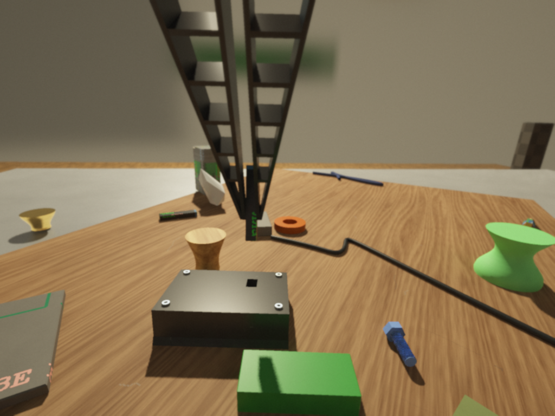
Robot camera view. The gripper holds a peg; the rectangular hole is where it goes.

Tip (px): (251, 239)
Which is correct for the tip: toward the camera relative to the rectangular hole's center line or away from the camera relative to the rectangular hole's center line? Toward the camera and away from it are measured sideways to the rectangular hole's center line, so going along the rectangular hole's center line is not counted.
Toward
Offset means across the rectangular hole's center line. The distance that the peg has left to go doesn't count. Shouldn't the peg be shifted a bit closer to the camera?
No
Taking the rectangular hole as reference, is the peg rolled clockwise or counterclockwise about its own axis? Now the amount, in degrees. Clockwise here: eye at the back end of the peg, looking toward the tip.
Unclear from this view: somewhere between 4° clockwise and 24° counterclockwise. I'd look again from closer, or from another side.
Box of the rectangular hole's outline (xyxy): [245, 278, 257, 287]
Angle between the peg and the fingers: 42°
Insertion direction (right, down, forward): [-0.03, 0.97, 0.24]
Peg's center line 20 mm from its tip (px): (251, 202)
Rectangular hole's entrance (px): (251, 282)
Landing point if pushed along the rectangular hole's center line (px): (251, 293)
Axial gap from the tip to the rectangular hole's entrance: 32.9 mm
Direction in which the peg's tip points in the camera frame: [-0.02, 0.99, 0.11]
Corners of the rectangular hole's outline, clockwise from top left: (247, 278), (257, 279), (256, 287), (245, 286)
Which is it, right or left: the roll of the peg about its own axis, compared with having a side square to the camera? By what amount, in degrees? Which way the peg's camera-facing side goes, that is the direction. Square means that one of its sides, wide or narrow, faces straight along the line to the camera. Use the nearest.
Hard to tell from this view: somewhere between 23° left and 5° right. I'd look again from closer, or from another side.
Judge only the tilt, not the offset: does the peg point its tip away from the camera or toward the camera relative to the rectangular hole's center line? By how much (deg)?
Toward, 8°
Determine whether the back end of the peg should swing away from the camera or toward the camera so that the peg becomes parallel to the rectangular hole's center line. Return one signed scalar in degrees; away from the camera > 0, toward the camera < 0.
-8
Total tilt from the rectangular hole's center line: 8°
